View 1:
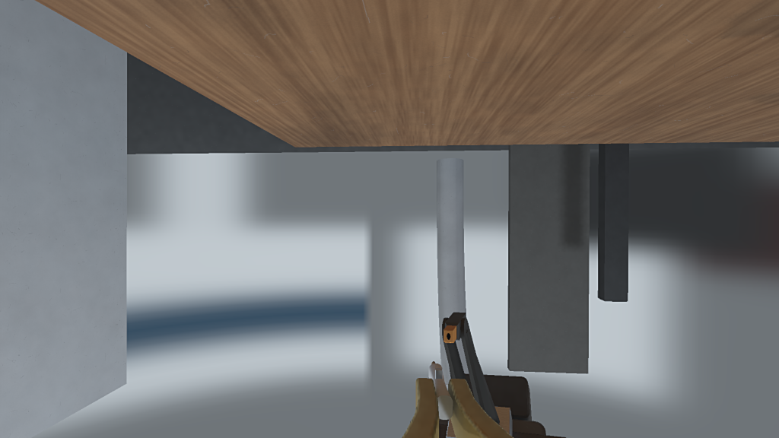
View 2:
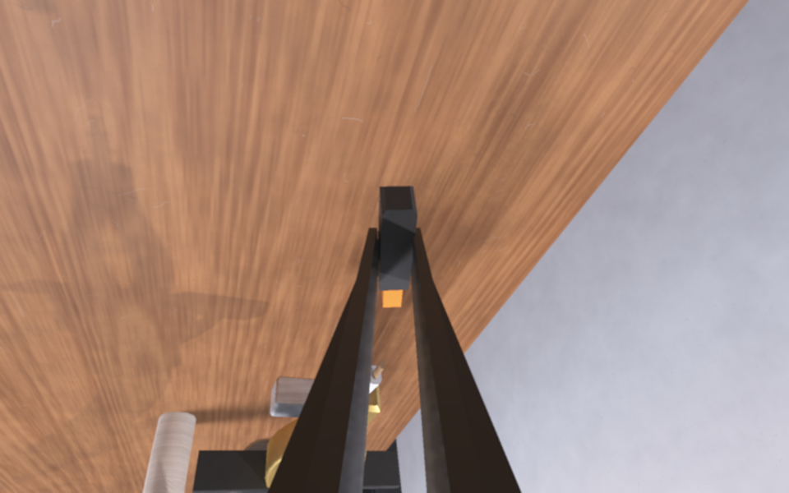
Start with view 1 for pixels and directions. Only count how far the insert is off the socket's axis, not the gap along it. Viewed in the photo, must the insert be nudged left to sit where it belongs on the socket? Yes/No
Yes

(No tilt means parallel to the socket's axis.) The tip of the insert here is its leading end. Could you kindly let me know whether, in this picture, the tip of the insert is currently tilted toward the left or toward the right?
The tip is tilted toward the left.

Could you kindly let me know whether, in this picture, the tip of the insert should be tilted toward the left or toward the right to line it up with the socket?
The tip should be tilted toward the right.
